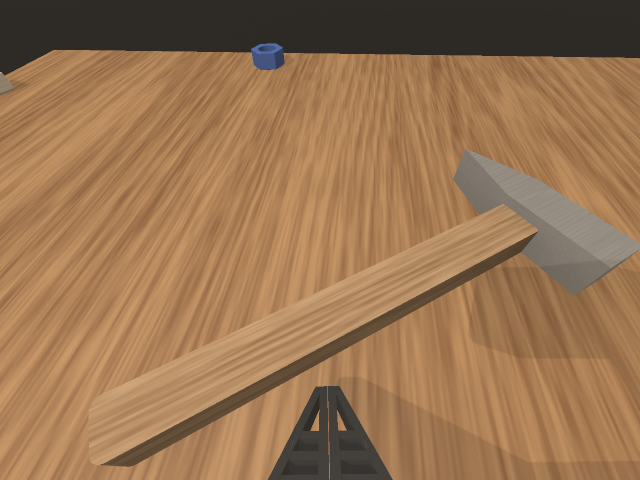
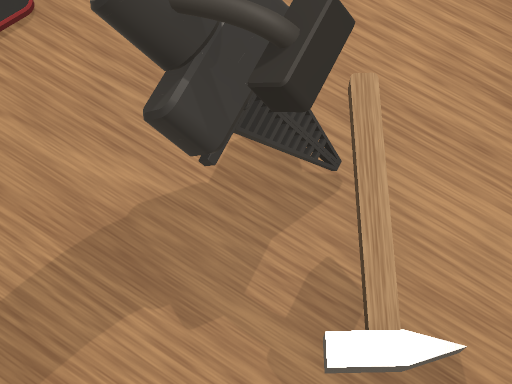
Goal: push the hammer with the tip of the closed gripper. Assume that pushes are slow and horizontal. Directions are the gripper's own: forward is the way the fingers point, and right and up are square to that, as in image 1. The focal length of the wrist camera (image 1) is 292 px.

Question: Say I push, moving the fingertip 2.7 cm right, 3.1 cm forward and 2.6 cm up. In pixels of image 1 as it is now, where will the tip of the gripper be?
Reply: (394, 278)

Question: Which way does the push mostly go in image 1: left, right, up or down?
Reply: up

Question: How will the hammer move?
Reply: It slides, and turns clockwise by about 10° (seen from above).

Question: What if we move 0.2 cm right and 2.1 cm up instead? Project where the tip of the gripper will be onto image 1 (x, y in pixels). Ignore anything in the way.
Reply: (332, 329)
